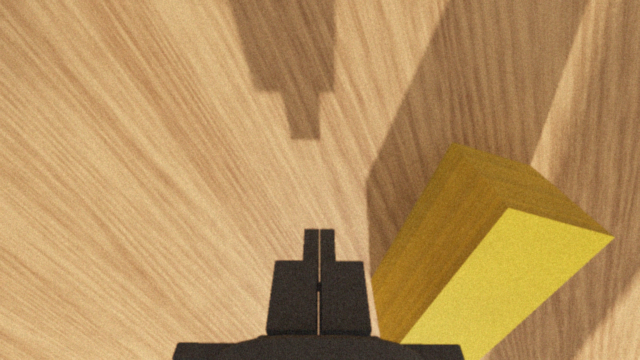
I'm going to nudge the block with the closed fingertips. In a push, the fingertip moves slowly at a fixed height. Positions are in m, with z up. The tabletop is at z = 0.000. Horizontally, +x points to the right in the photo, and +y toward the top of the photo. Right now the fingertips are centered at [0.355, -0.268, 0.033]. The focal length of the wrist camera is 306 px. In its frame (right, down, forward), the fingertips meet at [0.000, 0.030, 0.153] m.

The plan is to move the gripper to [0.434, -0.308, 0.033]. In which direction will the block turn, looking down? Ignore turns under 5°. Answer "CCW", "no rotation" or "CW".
CCW
